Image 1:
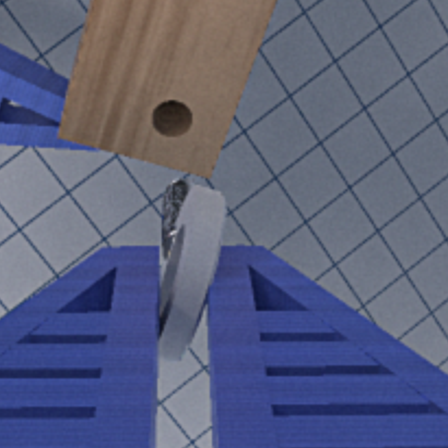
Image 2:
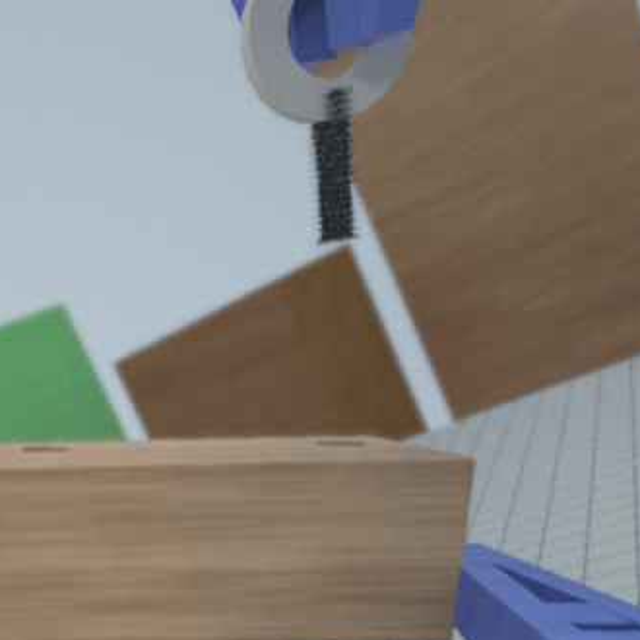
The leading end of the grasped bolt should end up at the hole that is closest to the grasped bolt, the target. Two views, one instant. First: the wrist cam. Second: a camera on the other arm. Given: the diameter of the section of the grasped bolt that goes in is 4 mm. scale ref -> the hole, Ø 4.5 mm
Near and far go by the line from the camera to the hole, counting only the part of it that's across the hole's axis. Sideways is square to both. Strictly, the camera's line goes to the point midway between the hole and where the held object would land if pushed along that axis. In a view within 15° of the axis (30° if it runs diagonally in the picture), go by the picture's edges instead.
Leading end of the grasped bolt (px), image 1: (184, 196)
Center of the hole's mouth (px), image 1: (172, 118)
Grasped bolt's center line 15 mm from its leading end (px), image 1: (185, 264)
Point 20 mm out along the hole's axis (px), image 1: (169, 219)
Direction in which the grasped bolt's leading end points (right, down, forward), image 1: [-0.03, -0.44, 0.90]
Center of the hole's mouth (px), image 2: (340, 443)
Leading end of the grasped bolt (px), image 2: (337, 242)
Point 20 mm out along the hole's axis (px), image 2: (361, 214)
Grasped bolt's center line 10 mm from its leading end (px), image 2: (330, 119)
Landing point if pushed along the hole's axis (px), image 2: (320, 442)
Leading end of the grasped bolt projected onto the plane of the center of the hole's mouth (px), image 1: (184, 109)
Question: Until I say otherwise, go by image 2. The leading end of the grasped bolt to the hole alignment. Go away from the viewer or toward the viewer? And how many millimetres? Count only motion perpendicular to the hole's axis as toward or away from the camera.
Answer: 0.2 mm toward
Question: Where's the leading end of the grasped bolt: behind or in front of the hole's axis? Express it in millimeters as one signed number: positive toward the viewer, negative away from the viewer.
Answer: -0.2
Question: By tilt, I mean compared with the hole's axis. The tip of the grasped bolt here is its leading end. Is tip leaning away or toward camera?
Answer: away
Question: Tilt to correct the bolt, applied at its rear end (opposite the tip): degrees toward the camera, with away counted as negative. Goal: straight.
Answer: -7°
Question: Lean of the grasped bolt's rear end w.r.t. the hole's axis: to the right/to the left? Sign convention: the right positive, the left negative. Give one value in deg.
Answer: -8
